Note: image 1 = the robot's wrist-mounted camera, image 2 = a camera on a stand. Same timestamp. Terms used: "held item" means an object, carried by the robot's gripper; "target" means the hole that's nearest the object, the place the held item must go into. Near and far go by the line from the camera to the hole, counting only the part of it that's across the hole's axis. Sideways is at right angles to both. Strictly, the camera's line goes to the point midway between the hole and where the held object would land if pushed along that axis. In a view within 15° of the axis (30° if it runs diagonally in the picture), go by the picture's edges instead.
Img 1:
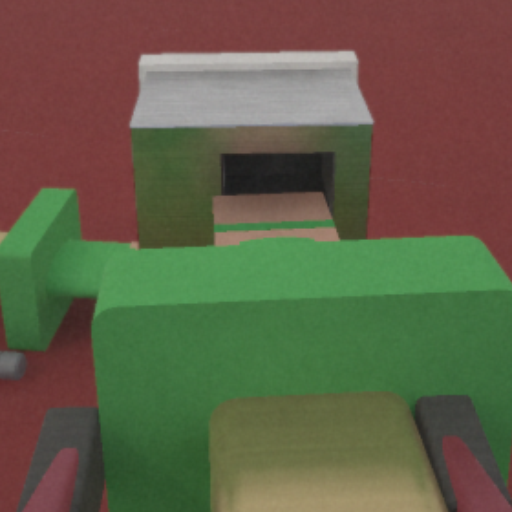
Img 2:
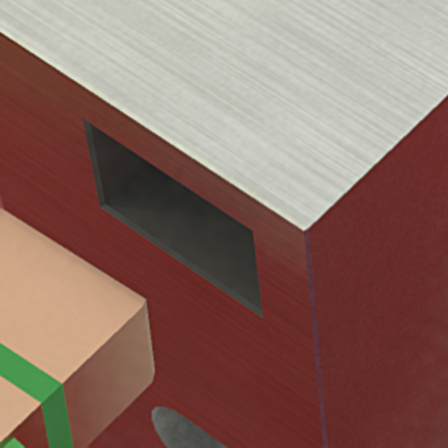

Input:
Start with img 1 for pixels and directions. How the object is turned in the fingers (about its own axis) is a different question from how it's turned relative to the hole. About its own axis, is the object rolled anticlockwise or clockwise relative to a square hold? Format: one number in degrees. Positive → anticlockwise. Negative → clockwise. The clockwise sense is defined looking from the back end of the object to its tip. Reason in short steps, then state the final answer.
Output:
Across its tip, its midline runs from x=216, y=223 to x=318, y=219
Square in the fingers, that would run from x=216, y=224 to x=318, y=219
So it's rolled about 1° clockwise
=> -1
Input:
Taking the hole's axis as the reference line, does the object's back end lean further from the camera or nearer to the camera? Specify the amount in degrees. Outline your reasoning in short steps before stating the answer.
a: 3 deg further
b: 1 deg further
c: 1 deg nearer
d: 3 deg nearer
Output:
Tip at x=267, y=221
50 mm back along its center line: x=293, y=359
If it were straight, that would be at x=280, y=372
The difference has a component of 11.4 px nearer to the camera
At about 4.86 px/mm, that's 11.4 / 4.86 = 2.3 mm
Its back end leans asin(2.3 / 50) = 3° that way, so its tip points further from the camera
=> d
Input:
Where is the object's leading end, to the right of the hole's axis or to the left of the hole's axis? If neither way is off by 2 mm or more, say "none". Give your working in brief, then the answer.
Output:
Tip at x=267, y=221, hole at x=278, y=185
Gap along the axis ≈ 13.7 mm
Pushed straight in, it lands at x=265, y=193
Its miss has a component of 13.3 px to the left
Scale that way ≈ 4.14 px/mm
Offset = 13.3 / 4.14 = 3.2 mm
=> left
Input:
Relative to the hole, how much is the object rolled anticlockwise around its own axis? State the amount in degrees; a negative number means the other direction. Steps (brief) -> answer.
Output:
Across its tip, its midline runs from x=216, y=223 to x=318, y=219
Matched to the hole, that would run from x=216, y=223 to x=318, y=220
So it's rolled about 0°
=> 0
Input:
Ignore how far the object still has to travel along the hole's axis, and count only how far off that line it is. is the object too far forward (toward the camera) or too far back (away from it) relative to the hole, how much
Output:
too far back, 1.7 mm
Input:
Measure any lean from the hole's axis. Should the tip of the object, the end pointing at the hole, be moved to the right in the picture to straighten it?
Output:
Yes
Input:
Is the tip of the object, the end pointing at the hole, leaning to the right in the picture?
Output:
No
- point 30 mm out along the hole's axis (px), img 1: x=285, y=252
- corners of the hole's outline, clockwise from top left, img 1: x=222, y=155, x=333, y=153, x=331, y=215, x=224, y=216
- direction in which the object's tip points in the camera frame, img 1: [-0.04, -0.32, 0.95]
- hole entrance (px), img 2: x=173, y=218
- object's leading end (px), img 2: x=76, y=288
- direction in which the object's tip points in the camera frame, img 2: [0.57, -0.57, 0.59]
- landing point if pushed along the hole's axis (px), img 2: x=156, y=216
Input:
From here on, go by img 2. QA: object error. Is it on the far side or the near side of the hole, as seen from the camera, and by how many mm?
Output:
Far side, 3.3 mm
